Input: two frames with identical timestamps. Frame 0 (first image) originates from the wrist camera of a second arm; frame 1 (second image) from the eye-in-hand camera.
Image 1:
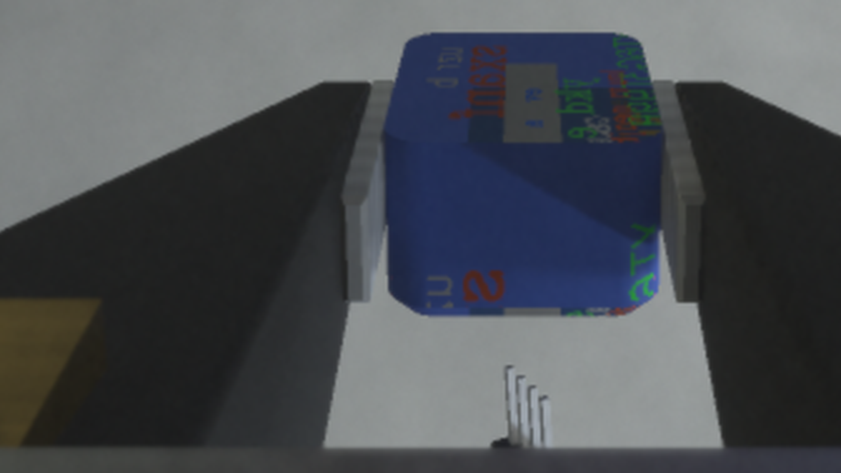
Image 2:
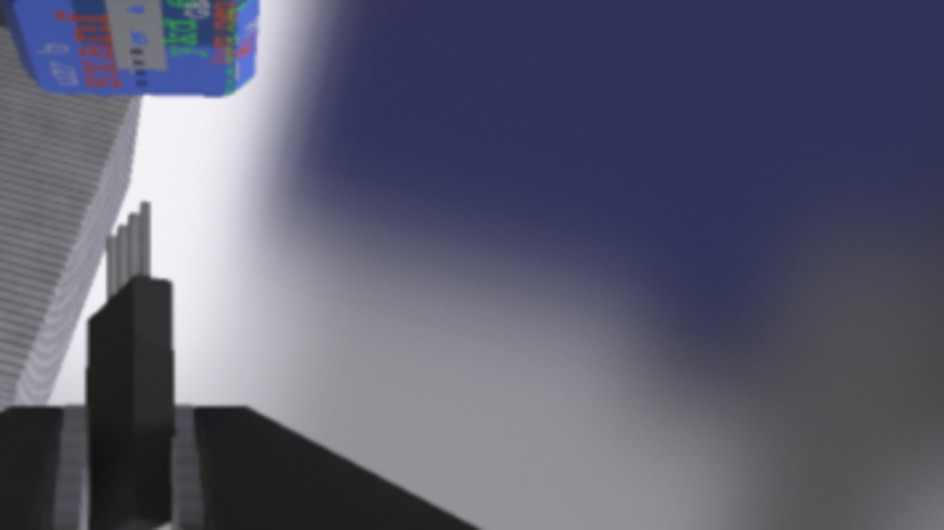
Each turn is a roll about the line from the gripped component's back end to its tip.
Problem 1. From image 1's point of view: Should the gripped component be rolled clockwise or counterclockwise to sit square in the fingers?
clockwise
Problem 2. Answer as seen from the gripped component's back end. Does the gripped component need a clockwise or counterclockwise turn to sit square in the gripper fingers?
counterclockwise
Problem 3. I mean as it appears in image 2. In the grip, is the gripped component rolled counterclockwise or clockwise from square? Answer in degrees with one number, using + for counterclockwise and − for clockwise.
-22
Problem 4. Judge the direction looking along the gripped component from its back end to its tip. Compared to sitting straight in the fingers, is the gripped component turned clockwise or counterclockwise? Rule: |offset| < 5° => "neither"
clockwise
